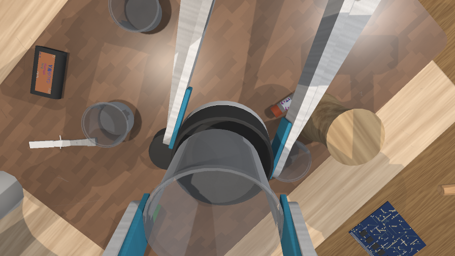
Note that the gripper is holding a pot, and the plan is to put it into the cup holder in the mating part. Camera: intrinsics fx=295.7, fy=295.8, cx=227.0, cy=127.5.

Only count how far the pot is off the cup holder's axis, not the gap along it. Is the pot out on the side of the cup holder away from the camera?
No
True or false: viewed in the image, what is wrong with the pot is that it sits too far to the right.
False
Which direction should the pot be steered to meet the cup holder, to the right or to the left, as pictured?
It should be steered to the right.
